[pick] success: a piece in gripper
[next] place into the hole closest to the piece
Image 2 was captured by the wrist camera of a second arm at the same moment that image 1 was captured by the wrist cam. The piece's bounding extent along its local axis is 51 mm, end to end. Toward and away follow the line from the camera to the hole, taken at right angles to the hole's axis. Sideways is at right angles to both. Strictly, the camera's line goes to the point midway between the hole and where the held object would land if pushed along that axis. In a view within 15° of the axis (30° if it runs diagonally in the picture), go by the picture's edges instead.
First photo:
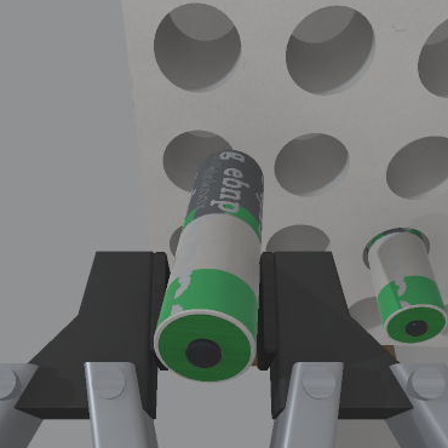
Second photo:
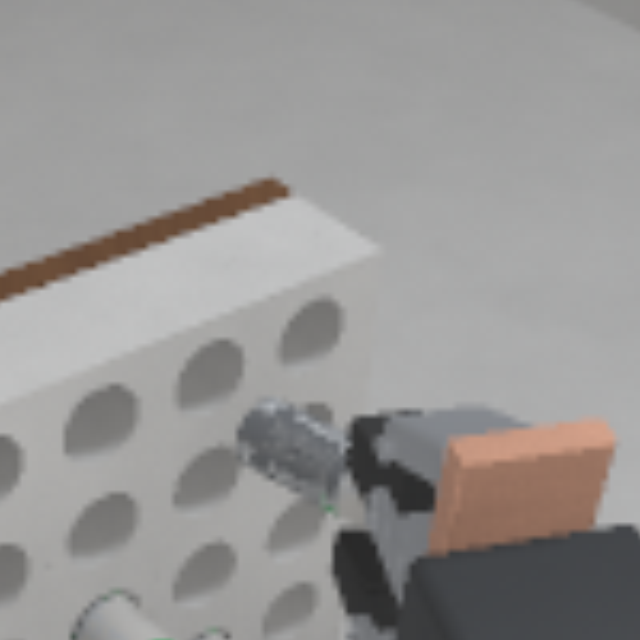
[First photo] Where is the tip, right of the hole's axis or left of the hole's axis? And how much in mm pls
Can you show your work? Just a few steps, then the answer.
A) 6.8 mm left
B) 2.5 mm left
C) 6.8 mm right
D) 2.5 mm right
Tip at (229, 181), hole at (199, 163)
Gap along the axis ≈ 11.2 mm
Pushed straight in, it lands at (230, 151)
Its miss has a component of 30.2 px right
Scale that way ≈ 4.43 px/mm
Offset = 30.2 / 4.43 = 6.8 mm
Final answer: C
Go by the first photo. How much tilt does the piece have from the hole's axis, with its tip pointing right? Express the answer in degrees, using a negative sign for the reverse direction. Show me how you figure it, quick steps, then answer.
Tip at (229, 181)
50 mm back along its center line: (204, 350)
If it were straight, that would be at (222, 383)
The difference has a component of 21.3 px left
At about 7.01 px/mm, that's 21.3 / 7.01 = 3.0 mm
Its tail end leans asin(3.0 / 50) = 3° that way, so its tip points right
Final answer: 3
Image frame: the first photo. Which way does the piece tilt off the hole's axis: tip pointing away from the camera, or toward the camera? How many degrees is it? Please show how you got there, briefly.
If it were straight, the piece would be seen about 35° from end-on
It's seen about 27° from end-on
Its tail end leans 35 - 27 = 8° toward the camera, so its tip points away from the camera
Final answer: 8° away
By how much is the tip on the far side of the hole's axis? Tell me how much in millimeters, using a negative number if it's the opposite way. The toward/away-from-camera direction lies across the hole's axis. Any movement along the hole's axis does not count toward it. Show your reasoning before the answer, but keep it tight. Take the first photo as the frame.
The first photo: tip at (229, 181), hole at (199, 163)
The second photo: tip at (259, 430), hole at (210, 378)
Let g be the gap along the axis, d the offset away from the first photo's camera, and s the offset to the right in the first photo
s ≈ 6.8 mm
In the first photo it looks 2.8 mm out along the axis: 0.56 g + 0.83 d - 0.04 s = 2.8
In the second photo it looks 13.4 mm out along the axis: 0.77 g - 0.45 d + 0.45 s = 13.4
Solving: g = 11.2 mm, d = -3.8 mm
Final answer: -3.8
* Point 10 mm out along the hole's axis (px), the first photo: (197, 190)
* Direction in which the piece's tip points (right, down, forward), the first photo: [0.09, -0.64, 0.76]
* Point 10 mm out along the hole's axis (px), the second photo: (242, 403)
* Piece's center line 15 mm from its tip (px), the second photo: (318, 461)
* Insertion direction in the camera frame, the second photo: [-0.63, -0.52, 0.58]
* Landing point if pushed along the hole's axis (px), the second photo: (223, 402)
